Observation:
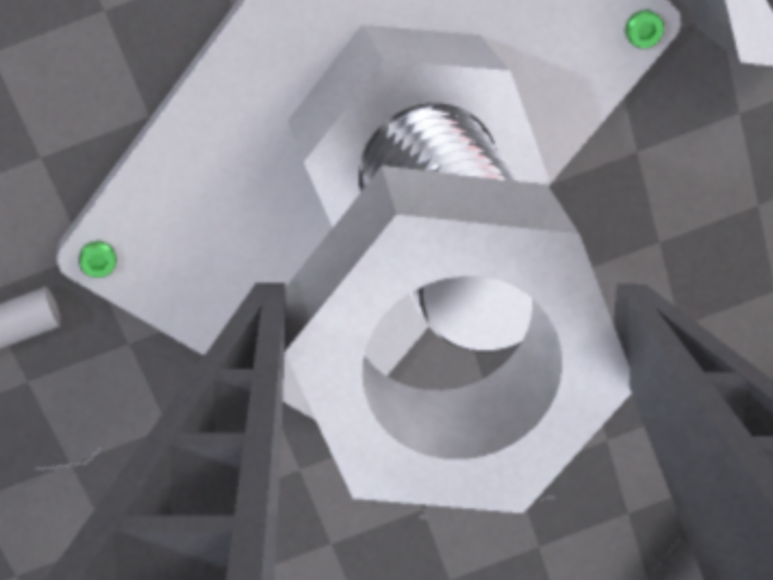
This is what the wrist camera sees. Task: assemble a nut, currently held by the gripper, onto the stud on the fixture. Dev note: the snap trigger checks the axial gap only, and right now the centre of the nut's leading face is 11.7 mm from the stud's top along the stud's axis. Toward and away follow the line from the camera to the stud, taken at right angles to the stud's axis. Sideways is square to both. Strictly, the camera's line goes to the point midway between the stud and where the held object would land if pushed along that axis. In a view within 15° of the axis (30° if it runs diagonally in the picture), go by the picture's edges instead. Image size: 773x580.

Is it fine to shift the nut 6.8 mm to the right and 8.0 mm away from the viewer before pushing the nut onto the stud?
No. Tilt the nut's back end 2.7° to the right and 8.4° away from the viewer, pivoting on its leading end. Then make that move, and guide it straight on.
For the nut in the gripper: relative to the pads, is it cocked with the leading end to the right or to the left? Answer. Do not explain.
left
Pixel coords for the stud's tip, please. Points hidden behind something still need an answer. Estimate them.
(495, 286)
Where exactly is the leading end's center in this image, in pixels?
(441, 307)
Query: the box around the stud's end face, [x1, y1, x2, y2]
[423, 219, 565, 349]
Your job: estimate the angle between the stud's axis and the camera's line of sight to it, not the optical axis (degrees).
31.9
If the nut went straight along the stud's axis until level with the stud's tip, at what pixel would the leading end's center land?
(419, 262)
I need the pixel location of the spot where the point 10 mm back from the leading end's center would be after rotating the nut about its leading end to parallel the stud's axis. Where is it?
(463, 351)
